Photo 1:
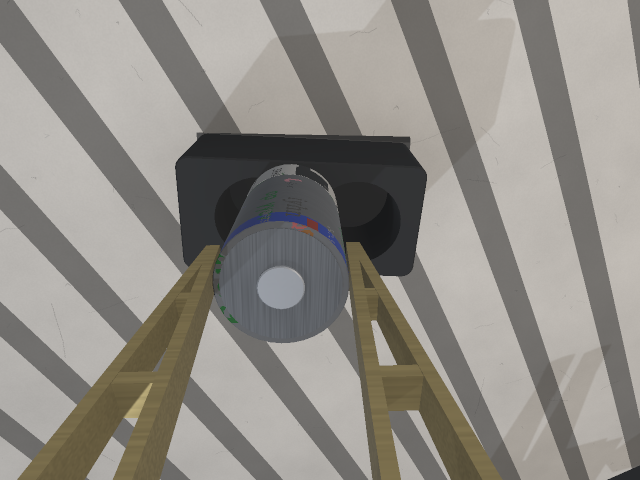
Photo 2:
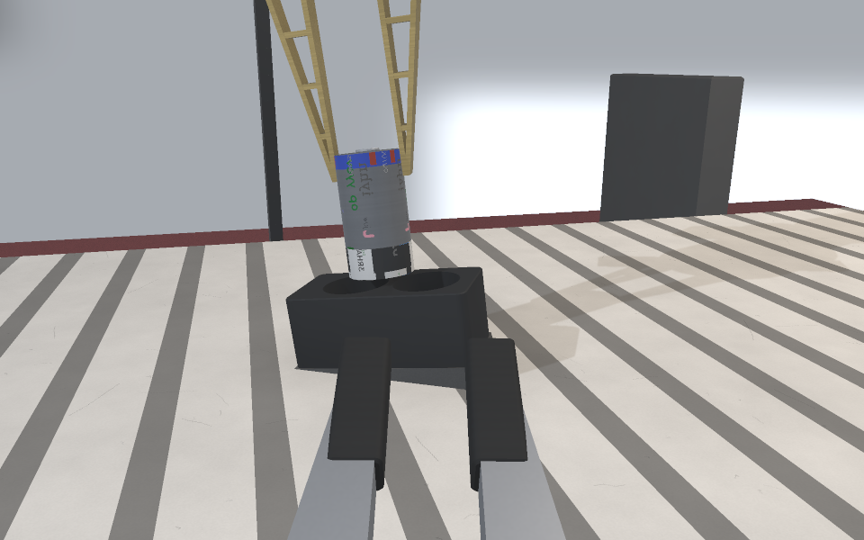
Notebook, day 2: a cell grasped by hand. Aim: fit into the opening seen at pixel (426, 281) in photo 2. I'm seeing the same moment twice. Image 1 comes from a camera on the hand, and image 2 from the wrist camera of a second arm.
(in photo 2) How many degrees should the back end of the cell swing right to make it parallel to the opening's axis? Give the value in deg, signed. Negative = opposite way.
-1
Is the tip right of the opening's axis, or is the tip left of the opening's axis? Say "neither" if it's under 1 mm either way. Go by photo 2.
Left
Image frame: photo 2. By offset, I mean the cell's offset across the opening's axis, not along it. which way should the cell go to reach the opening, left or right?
right
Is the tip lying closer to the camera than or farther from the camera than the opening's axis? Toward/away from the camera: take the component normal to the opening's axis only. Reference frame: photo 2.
Farther
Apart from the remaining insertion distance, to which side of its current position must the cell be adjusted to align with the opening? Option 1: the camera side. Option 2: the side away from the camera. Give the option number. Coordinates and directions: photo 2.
1
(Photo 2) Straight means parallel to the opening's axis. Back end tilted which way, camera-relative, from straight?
Away from the camera.
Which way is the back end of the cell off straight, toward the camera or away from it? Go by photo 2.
Away from the camera, by 4°.
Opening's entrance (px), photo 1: [356, 223]
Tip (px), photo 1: [291, 208]
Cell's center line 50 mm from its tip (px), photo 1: [283, 266]
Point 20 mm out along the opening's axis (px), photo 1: [361, 247]
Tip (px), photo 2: [382, 273]
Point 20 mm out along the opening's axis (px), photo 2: [421, 241]
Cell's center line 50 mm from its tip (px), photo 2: [370, 174]
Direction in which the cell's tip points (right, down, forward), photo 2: [0.10, 0.98, 0.19]
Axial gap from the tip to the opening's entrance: 3.1 mm
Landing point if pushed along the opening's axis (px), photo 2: [382, 279]
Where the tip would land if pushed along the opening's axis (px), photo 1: [292, 205]
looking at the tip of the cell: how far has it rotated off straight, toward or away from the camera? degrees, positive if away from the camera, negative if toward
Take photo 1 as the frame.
+4°
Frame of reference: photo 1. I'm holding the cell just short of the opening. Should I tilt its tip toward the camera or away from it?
Toward the camera.
